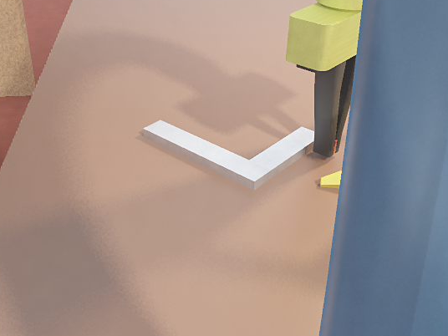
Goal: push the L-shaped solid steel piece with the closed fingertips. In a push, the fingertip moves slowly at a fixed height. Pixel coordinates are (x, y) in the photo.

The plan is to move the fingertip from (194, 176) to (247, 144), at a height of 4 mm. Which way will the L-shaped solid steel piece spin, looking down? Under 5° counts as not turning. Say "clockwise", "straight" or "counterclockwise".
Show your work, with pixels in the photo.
In the photo, it goes mostly right.
The center of mass is at (235, 151).
The push's line passes through the center of mass.
Pushing right, through the center of mass, slides it with almost no turn.
Answer: straight
